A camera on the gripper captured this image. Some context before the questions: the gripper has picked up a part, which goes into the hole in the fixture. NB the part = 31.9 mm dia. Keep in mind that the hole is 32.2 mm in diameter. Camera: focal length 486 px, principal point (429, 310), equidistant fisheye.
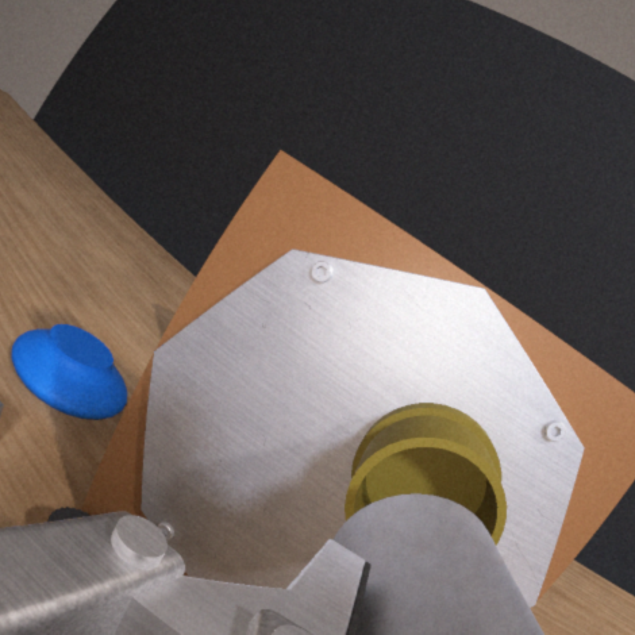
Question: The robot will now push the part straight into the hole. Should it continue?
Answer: No. Swing the part's rear end 7° left, pivoting on its leading end. Move the part 2.2 mm right and 3.0 mm to the near side. Then guide it straight in.
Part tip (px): (412, 569)
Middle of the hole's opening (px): (425, 514)
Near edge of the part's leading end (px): (415, 493)
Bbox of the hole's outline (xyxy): [354, 447, 497, 574]
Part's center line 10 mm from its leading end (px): (417, 598)
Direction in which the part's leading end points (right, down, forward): [-0.12, -0.02, 0.99]
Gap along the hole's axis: 19.8 mm
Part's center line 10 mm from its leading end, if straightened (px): (410, 597)
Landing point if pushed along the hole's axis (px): (415, 525)
